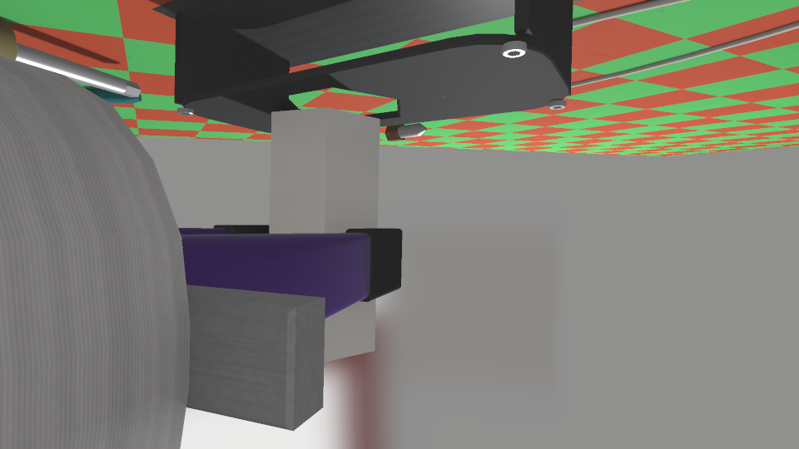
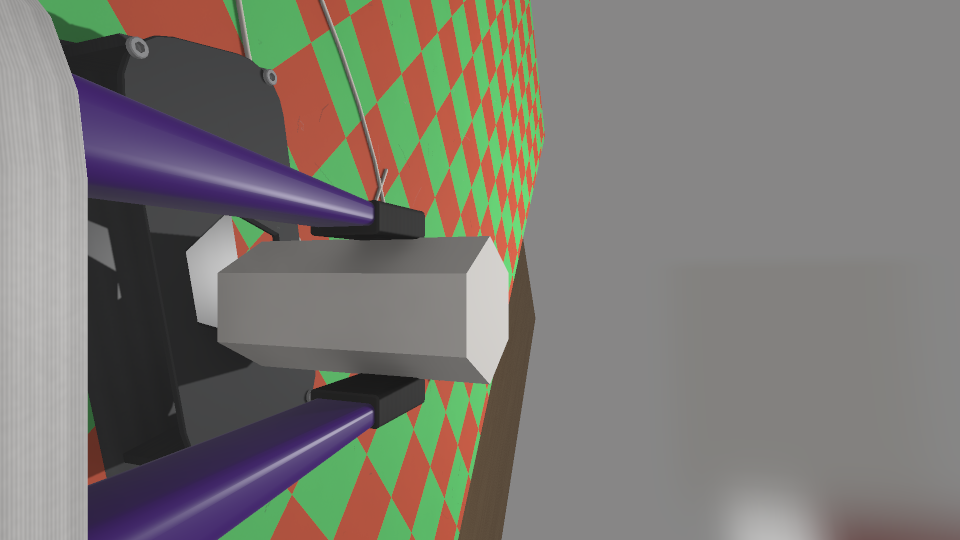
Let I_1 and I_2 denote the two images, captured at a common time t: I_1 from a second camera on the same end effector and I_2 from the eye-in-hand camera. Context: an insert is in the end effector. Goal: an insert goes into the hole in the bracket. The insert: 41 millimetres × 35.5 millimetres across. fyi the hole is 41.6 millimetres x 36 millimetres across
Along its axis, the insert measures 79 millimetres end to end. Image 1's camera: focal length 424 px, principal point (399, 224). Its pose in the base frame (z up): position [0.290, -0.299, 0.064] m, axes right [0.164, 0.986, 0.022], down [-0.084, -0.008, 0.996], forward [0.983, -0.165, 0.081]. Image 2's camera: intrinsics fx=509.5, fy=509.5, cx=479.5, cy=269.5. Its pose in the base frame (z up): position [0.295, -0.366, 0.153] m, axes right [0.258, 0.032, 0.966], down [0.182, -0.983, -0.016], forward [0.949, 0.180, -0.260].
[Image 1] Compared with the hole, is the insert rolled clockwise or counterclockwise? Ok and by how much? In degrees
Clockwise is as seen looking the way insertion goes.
11 degrees clockwise
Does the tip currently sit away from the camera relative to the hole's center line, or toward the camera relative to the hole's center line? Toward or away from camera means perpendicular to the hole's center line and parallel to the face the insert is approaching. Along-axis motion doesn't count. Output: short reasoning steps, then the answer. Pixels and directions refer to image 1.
Image 1: tip at (326, 122), hole at (343, 108)
Image 2: tip at (262, 303), hole at (242, 274)
Let g be the gap along the axis, d the offset away from image 1's camera, and s the offset to the right in image 1
s ≈ -5.8 mm
In image 1 it looks 5.3 mm out along the axis: 0.97 g + 0.25 d + 0.01 s = 5.3
In image 2 it looks 9.5 mm across the axis (down is positive): 0.47 d - 0.88 s = 9.5
Solving: g = 3.1 mm, d = 9.4 mm
Answer: away
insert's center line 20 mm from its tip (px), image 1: (325, 178)
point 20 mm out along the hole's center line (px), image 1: (342, 167)
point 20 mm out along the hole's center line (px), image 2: (292, 275)
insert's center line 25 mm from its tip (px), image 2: (325, 305)
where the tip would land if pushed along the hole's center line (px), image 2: (254, 303)
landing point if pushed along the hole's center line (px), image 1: (326, 113)
